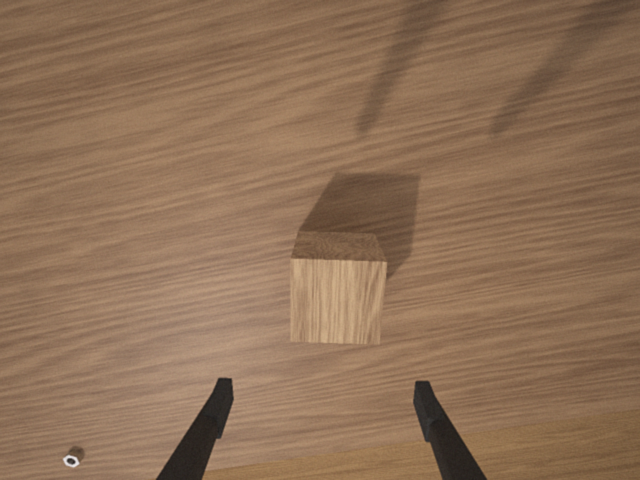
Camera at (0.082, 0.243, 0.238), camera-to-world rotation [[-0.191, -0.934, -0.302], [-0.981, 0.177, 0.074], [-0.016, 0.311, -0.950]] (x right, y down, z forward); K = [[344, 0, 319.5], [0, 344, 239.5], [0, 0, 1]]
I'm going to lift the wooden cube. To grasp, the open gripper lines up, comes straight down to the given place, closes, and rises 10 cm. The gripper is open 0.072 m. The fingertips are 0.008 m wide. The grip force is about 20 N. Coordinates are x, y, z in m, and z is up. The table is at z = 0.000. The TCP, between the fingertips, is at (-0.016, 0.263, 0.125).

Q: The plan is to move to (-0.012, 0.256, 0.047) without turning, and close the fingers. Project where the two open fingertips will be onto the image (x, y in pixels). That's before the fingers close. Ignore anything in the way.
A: (274, 289) and (392, 290)

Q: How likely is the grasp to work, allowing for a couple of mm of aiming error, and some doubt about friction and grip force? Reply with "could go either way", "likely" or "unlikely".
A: likely
